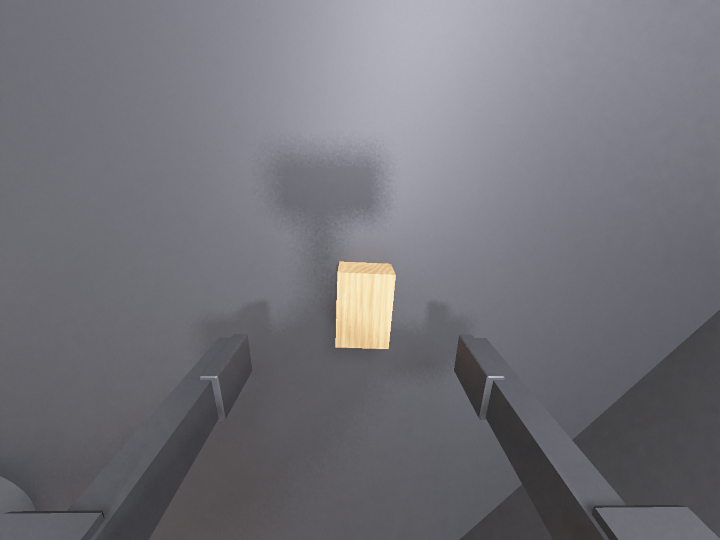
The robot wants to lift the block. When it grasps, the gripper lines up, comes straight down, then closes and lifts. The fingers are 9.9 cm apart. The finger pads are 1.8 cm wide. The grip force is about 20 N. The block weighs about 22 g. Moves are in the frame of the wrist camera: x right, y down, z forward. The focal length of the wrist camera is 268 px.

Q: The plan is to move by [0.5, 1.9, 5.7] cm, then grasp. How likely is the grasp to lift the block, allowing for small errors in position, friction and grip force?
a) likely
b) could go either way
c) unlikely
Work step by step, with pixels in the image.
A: Open fingertips: [291, 355] and [433, 355]
Their height above the table: 0.8 cm
Way in: clear.
Between the pads: nothing. They close 0.6 cm to the side of it.
Answer: c
